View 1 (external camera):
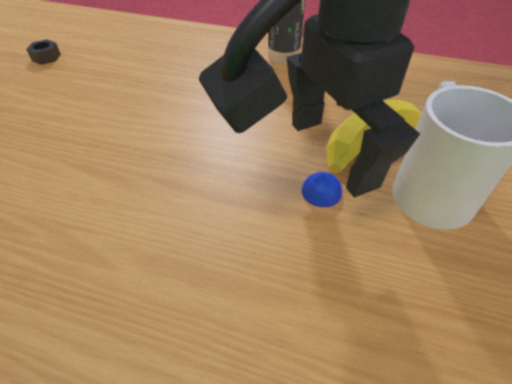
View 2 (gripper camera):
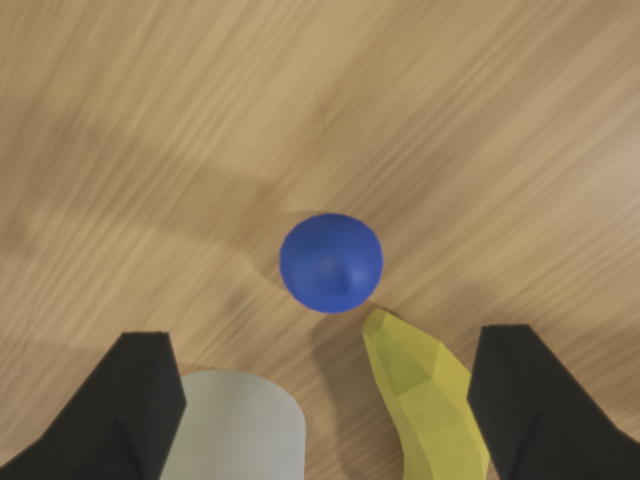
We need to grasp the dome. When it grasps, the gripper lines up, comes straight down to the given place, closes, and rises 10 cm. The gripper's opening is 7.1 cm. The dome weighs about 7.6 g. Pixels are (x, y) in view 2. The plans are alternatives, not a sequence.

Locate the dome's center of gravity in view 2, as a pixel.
(331, 271)

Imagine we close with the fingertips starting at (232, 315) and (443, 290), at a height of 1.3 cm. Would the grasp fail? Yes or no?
Yes

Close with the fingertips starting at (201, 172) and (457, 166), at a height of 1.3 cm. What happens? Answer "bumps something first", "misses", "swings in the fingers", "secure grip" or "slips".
misses
